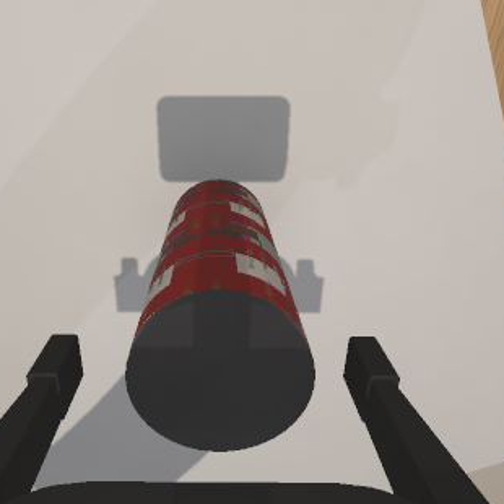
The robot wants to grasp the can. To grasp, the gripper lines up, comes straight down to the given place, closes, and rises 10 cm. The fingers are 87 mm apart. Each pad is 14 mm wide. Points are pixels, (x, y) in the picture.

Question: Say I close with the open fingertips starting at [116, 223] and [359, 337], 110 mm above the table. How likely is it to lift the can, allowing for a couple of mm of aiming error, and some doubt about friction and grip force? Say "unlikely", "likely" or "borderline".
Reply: borderline
